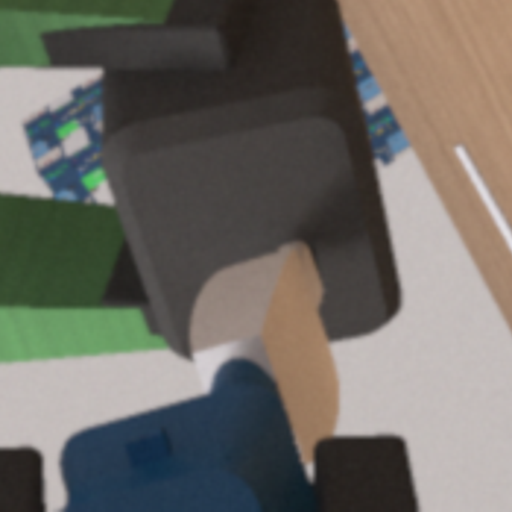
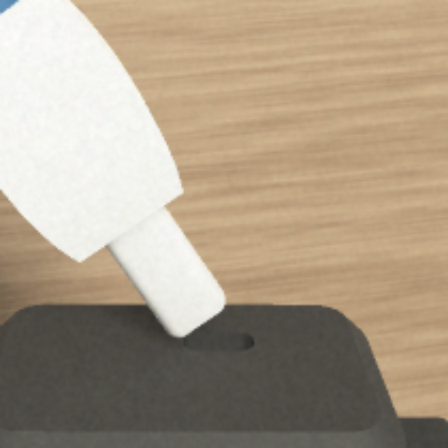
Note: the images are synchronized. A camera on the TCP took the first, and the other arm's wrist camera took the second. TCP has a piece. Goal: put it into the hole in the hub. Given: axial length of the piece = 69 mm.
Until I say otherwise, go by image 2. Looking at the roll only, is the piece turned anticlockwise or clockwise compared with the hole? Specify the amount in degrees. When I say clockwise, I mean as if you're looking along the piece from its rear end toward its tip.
anticlockwise, 9°

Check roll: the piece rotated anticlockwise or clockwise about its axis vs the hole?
anticlockwise

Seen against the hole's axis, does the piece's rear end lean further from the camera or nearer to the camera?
nearer

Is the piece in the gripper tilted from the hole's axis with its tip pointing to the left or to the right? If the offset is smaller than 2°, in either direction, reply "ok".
right

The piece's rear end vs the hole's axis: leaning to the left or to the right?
left

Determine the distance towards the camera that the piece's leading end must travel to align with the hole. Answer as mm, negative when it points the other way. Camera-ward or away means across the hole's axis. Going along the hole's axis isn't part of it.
0.1
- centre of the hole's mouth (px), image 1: (300, 265)
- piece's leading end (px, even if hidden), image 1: (301, 270)
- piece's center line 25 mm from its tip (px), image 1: (267, 360)
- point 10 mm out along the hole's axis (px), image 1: (310, 341)
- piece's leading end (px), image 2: (198, 316)
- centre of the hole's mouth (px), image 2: (218, 341)
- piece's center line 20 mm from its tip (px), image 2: (84, 153)
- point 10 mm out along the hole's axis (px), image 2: (218, 241)
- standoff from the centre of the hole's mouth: 2.4 mm
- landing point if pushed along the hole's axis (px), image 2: (198, 340)
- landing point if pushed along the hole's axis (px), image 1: (298, 253)

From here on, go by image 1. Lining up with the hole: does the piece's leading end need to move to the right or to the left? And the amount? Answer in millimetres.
0.0 mm
